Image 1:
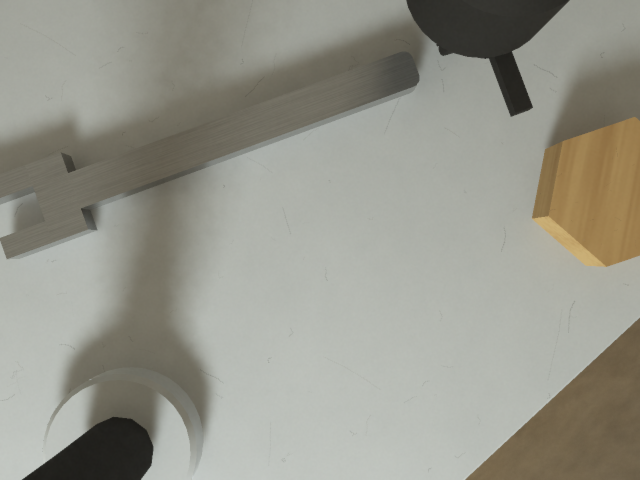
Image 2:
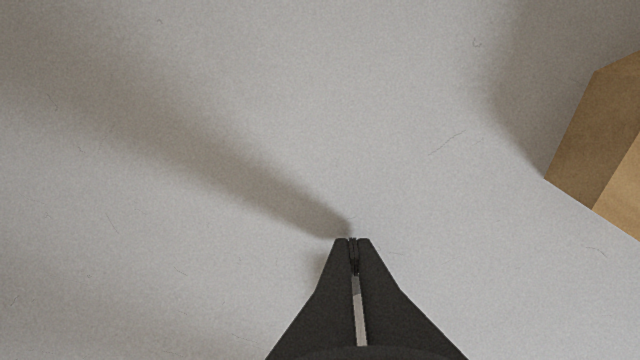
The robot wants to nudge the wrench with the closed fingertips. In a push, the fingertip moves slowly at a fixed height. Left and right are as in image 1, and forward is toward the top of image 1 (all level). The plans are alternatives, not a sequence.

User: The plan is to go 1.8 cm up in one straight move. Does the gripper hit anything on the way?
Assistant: No.

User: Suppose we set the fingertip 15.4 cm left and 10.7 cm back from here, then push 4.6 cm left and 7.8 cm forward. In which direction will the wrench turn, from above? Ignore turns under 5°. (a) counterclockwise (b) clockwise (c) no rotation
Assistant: b

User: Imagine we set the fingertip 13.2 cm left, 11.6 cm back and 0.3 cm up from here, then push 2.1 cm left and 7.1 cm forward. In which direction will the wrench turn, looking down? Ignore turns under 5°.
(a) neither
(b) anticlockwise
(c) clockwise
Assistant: b
